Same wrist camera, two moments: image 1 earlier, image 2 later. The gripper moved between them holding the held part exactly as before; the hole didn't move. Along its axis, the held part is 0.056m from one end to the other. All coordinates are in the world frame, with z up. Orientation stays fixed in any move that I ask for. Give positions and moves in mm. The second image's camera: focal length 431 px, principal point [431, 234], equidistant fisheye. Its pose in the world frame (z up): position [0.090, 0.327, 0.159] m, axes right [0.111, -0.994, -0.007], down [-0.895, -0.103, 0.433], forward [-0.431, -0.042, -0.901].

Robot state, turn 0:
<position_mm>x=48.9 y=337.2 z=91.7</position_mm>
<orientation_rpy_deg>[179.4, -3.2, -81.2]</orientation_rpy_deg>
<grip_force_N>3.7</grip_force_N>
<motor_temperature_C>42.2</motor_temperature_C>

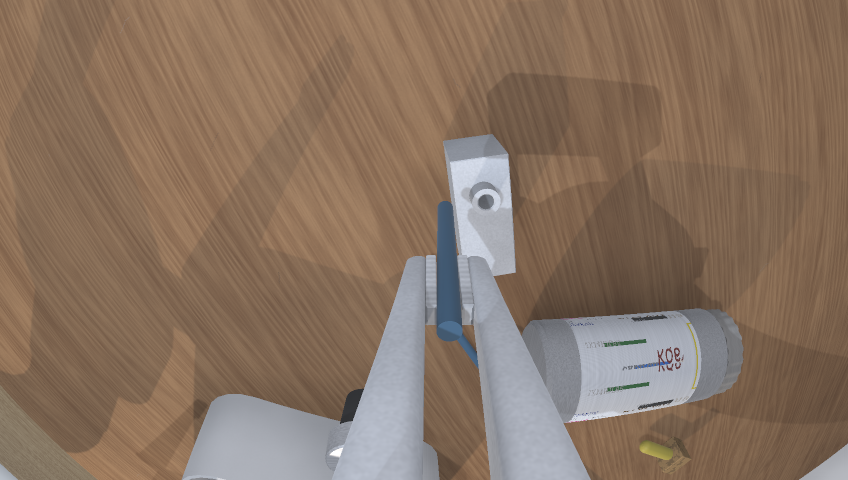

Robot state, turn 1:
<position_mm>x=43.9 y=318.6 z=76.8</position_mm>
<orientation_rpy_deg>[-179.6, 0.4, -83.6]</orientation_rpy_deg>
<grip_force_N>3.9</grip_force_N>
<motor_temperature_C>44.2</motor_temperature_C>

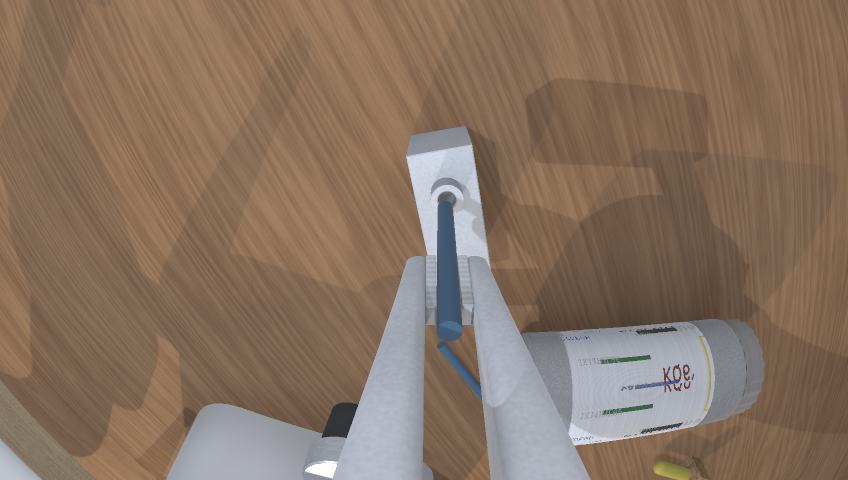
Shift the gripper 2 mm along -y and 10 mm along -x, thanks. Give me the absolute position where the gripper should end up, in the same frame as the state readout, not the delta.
x=33.9 y=316.6 z=76.8
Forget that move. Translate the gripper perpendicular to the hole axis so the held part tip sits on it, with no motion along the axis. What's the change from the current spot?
x=-0.8 y=-0.9 z=0.0
